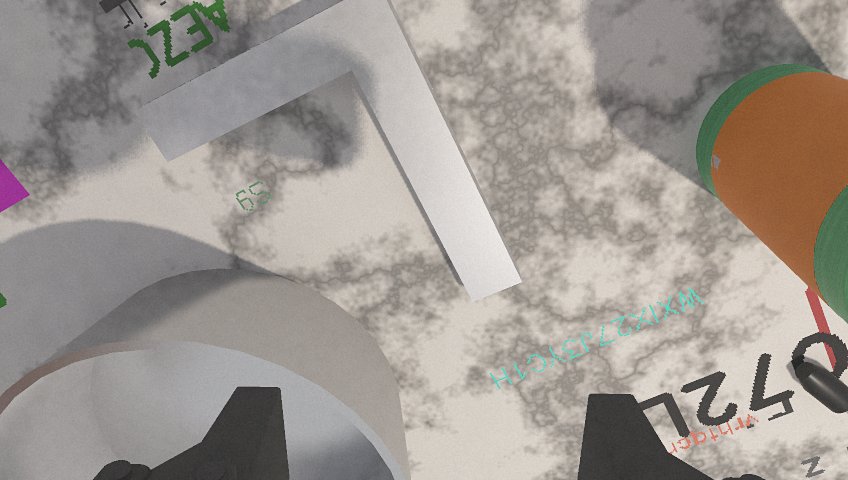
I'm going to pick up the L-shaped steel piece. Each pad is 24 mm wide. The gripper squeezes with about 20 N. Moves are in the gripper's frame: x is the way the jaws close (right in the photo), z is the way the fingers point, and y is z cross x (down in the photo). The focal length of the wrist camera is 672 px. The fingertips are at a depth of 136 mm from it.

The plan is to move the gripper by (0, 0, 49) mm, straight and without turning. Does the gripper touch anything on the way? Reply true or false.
false
